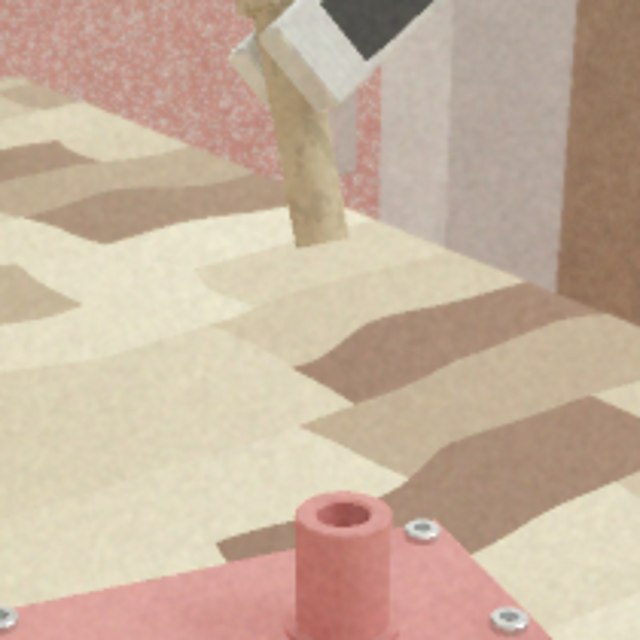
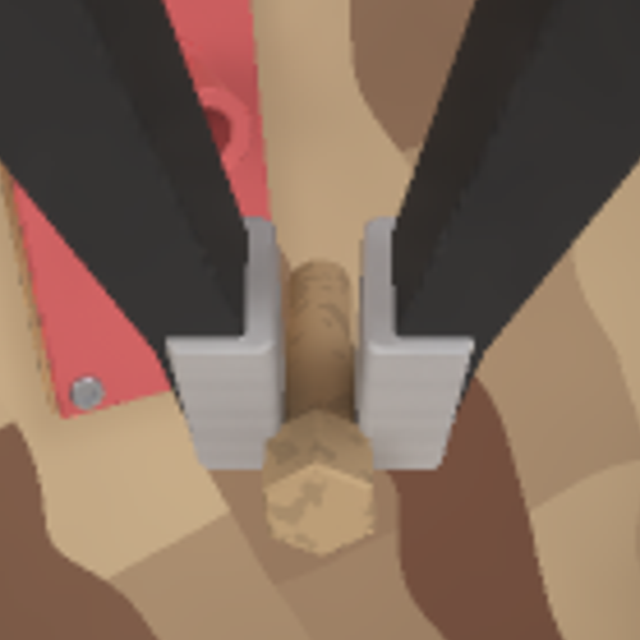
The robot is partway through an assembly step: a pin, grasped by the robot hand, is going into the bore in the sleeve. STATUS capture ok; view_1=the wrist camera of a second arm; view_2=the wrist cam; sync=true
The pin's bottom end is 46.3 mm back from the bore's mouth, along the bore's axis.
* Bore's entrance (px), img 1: [343, 512]
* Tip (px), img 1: [322, 243]
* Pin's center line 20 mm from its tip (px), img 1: [297, 105]
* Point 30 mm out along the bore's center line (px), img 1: [344, 340]
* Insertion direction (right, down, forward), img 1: [0.03, 0.84, 0.55]
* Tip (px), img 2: [319, 286]
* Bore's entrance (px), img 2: [204, 136]
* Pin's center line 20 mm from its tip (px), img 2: [319, 378]
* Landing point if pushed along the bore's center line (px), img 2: [212, 158]
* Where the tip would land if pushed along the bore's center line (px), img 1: [323, 518]

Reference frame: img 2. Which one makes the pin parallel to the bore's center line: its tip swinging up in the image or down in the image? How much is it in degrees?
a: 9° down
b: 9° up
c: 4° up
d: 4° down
d

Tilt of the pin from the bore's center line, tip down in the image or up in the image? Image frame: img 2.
Up

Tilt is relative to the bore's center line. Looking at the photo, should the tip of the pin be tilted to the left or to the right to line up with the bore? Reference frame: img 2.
To the left.

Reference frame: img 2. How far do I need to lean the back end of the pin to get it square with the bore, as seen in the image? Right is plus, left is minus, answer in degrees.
21°

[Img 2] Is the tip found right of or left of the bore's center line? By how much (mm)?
1.1 mm right

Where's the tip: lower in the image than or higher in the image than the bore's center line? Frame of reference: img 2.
Lower

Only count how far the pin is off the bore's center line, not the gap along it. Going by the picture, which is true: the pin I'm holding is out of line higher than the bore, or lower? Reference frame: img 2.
lower

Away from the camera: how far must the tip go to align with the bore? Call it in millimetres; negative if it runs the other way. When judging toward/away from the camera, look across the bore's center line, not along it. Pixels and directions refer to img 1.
+2.2

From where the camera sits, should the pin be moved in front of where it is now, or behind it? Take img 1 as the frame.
behind
